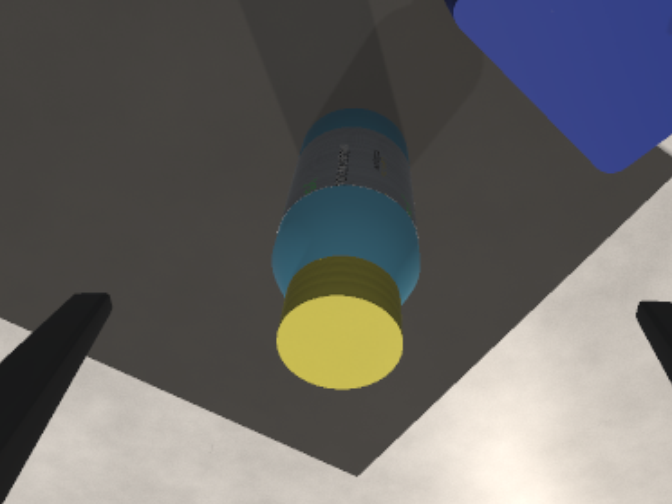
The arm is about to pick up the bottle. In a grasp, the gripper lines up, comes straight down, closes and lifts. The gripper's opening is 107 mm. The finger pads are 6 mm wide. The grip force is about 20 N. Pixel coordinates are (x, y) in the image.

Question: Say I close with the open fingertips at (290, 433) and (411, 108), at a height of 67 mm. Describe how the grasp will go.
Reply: It's held firmly, and lifts cleanly.
